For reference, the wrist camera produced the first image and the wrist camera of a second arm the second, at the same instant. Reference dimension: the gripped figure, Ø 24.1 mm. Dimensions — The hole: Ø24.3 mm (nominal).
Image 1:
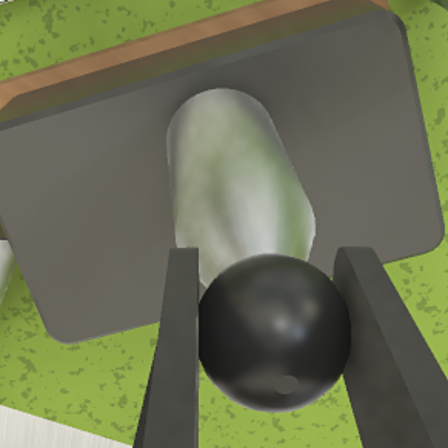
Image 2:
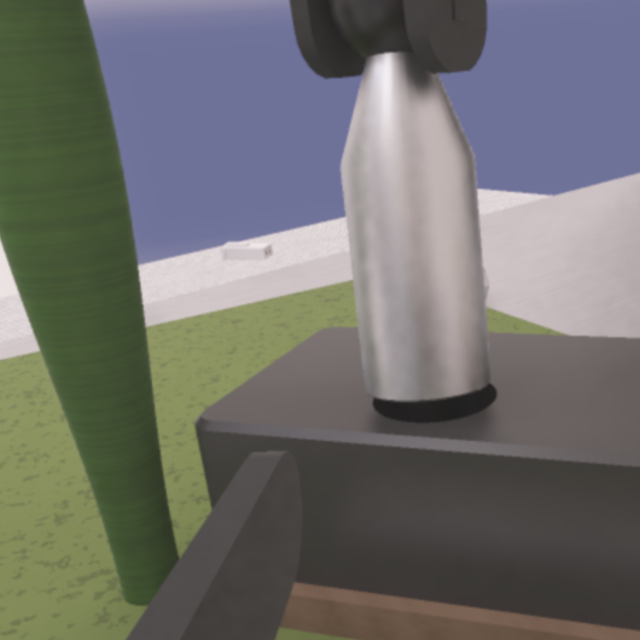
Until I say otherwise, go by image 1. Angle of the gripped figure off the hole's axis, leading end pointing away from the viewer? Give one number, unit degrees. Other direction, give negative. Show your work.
If it were straight, the gripped figure would be seen about 17° from end-on
It's seen about 24° from end-on
Its rear end leans 24 - 17 = 7° away from the viewer, so its leading end points toward the viewer
=> -7
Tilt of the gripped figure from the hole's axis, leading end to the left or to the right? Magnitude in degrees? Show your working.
Leading end at (220, 139)
50 mm back along its center line: (252, 259)
If it were straight, that would be at (226, 231)
The difference has a component of 24.2 px to the right
At about 6.29 px/mm, that's 24.2 / 6.29 = 3.8 mm
Its rear end leans asin(3.8 / 50) = 4° that way, so its leading end points to the left
=> 4° left
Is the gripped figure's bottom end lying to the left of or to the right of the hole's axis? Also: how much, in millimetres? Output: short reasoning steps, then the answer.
Leading end at (220, 139), hole at (222, 145)
Gap along the axis ≈ 3.3 mm
Pushed straight in, it lands at (220, 135)
Its miss has a component of 1.9 px to the left
Scale that way ≈ 4.43 px/mm
Offset = 1.9 / 4.43 = 0.4 mm
=> 0.4 mm left
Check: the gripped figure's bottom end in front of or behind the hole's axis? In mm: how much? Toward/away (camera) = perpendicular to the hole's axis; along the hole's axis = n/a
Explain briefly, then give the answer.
Image 1: leading end at (220, 139), hole at (222, 145)
Image 2: leading end at (428, 385), hole at (434, 396)
Let g be the gap along the axis, d the offset away from image 1's camera, and s the offset to the right in image 1
s ≈ -0.4 mm
In image 1 it looks -1.3 mm out along the axis: 0.3 g + 0.95 d = -1.3
In image 2 it looks 2.2 mm out along the axis: 0.92 g + 0.32 d + 0.21 s = 2.2
Solving: g = 3.3 mm, d = -2.4 mm
=> 2.4 mm in front
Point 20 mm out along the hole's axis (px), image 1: (224, 174)
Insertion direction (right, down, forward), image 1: [0.02, -0.36, 0.93]
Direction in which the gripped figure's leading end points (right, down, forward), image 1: [-0.07, -0.45, 0.89]
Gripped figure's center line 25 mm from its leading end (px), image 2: (416, 254)
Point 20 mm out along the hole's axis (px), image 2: (426, 297)
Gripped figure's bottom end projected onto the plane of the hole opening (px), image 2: (430, 401)
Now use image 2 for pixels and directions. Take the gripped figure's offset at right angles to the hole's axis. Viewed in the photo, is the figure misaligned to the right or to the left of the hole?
Left
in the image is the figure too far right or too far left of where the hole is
too far left
